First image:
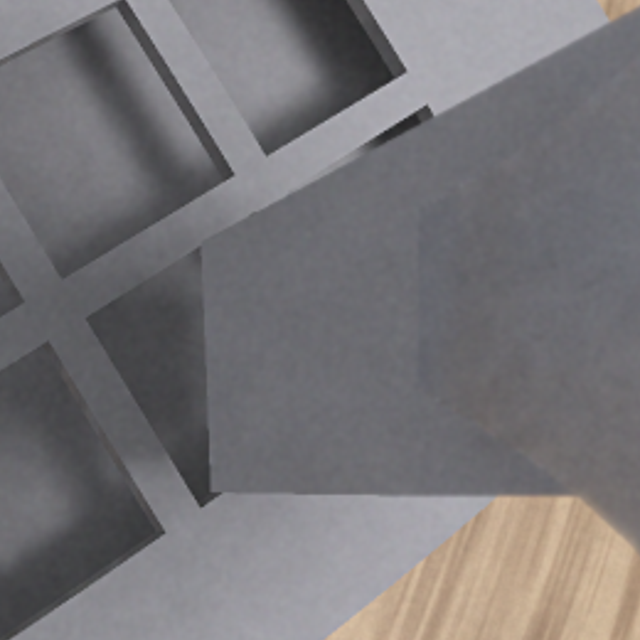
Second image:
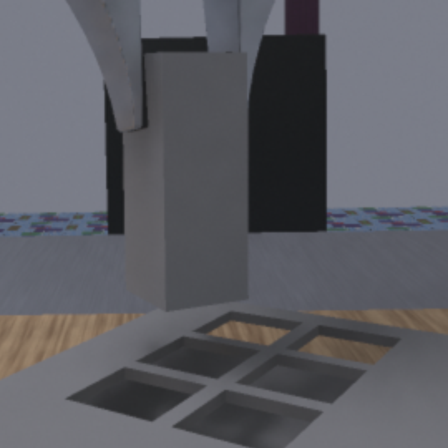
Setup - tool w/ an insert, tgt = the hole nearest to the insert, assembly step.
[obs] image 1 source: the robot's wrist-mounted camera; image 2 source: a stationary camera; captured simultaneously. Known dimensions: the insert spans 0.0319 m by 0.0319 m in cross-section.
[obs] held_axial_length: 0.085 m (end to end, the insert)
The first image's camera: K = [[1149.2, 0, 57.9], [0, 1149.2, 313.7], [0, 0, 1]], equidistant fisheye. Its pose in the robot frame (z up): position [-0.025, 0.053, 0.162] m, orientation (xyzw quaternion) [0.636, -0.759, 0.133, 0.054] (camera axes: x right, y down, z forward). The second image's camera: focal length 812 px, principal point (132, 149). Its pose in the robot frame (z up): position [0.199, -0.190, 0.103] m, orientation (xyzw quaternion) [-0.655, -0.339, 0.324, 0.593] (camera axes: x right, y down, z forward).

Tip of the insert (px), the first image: (318, 364)
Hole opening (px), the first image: (230, 356)
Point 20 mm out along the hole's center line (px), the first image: (289, 341)
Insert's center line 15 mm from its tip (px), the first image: (374, 352)
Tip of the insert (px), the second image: (185, 294)
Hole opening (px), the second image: (198, 355)
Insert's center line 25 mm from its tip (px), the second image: (184, 224)
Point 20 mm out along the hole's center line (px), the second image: (198, 300)
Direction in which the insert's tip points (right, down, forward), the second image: [0.02, 1.00, 0.09]
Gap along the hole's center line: 0.022 m
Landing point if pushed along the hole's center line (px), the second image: (186, 354)
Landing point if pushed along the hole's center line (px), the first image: (250, 378)
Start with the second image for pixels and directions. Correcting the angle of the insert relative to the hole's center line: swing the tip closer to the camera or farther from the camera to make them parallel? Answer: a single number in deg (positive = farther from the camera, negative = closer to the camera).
0
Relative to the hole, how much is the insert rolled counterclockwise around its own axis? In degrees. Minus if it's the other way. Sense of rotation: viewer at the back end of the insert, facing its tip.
-31
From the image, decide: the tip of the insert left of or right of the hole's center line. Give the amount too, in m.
0.004 m left
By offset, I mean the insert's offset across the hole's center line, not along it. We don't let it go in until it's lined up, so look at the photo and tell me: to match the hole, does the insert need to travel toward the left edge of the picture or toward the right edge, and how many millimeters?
Toward the right edge, 4 mm
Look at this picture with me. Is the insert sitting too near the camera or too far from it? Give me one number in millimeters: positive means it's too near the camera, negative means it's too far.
-1 mm
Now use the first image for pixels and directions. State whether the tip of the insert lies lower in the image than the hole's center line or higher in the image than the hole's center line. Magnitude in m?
0.004 m lower
